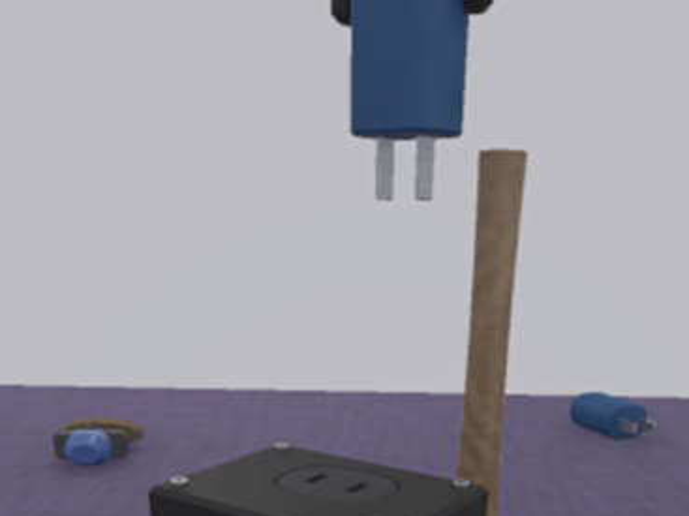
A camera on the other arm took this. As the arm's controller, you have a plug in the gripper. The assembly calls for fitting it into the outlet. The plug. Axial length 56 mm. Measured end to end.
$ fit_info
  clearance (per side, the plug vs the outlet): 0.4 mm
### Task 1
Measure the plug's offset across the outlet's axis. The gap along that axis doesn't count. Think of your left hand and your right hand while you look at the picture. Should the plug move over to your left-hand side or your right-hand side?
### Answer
It should move over to the left-hand side.
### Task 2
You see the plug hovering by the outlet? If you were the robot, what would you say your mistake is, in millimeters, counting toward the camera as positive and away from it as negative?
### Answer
-38.5 mm
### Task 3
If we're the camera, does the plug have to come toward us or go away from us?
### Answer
toward us
